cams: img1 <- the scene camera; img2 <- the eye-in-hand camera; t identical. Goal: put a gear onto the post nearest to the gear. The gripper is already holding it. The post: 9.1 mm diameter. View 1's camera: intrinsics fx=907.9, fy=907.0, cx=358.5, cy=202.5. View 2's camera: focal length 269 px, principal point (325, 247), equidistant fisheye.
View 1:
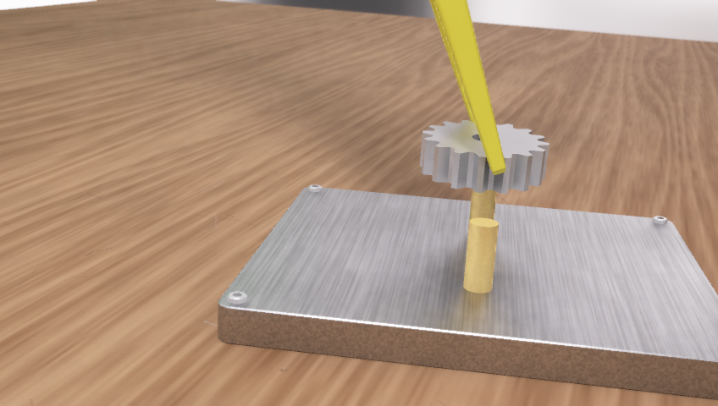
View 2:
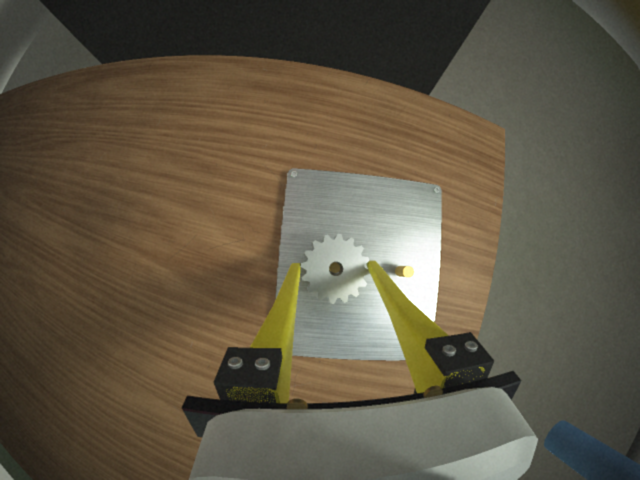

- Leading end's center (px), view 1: (481, 171)
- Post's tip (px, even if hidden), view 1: (485, 178)
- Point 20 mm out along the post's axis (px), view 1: (490, 124)
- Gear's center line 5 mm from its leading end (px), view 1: (483, 158)
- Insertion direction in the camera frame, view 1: [-0.06, 0.96, 0.29]
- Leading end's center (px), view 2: (333, 268)
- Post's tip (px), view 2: (335, 266)
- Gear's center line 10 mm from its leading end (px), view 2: (335, 268)
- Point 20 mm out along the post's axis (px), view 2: (337, 266)
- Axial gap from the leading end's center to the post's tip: 2 mm
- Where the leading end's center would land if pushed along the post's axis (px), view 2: (333, 268)
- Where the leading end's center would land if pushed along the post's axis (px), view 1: (481, 176)

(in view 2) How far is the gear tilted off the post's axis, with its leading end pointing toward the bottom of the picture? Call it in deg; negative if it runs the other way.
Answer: 0

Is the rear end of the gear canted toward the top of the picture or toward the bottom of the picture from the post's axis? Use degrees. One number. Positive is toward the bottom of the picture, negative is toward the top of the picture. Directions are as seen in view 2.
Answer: 0

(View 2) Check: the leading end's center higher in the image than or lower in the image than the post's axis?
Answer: Lower

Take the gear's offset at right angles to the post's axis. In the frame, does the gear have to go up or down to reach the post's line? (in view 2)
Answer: It has to go up in the frame.

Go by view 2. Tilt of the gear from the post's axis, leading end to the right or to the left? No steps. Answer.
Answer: Left

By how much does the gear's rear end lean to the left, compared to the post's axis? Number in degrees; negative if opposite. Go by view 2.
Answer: -5

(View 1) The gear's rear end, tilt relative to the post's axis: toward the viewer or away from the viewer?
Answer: Toward

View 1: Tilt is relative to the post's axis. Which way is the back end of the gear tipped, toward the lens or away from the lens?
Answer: Toward the lens
